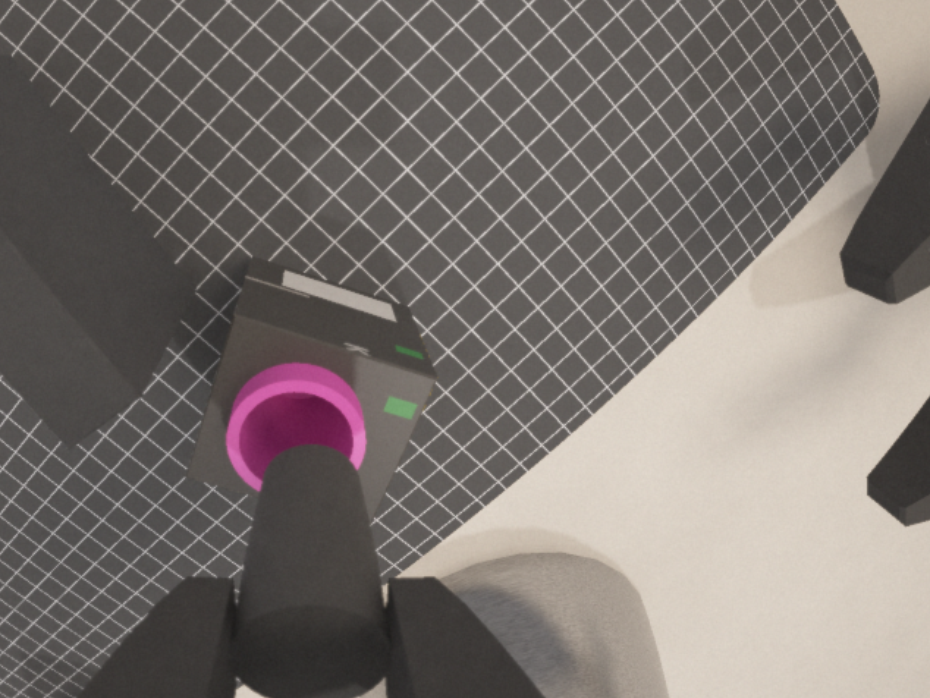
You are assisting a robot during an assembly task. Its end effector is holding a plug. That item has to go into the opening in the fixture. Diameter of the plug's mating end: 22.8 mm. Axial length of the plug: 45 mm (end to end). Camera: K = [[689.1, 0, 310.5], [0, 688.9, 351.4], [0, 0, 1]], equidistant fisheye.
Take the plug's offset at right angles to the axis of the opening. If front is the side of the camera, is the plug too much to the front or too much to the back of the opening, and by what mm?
Too much to the back, 5 mm.

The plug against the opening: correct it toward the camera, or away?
toward the camera

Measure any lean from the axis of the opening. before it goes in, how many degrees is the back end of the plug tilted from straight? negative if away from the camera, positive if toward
-3°

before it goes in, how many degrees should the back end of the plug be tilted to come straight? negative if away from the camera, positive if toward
+3°

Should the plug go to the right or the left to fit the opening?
It should go to the left.

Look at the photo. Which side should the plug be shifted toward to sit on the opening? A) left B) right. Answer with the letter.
A

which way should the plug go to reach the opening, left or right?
left
